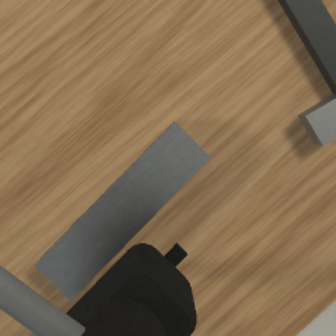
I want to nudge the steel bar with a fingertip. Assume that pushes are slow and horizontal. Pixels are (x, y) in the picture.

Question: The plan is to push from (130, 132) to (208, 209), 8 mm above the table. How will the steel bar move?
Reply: It slides, and turns clockwise by about 45° (seen from above).
